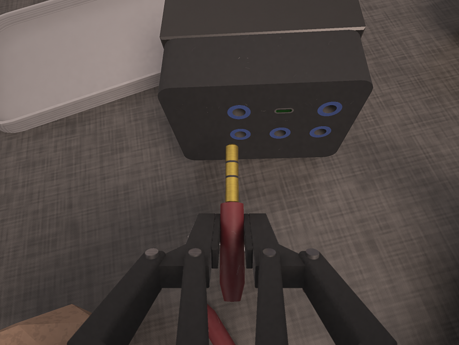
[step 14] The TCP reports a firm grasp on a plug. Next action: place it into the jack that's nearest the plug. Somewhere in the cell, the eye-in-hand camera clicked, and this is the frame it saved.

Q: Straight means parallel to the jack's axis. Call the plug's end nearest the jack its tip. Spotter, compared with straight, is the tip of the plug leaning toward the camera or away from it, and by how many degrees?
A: Toward the camera, 6°
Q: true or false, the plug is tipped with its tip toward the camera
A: true
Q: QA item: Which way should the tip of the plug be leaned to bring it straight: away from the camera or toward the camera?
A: The tip should be leaned 6° away from the camera.
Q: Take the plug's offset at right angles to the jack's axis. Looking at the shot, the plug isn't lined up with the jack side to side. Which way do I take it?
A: Right
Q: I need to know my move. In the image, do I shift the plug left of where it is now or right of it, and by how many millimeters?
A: Right of it, 4 mm
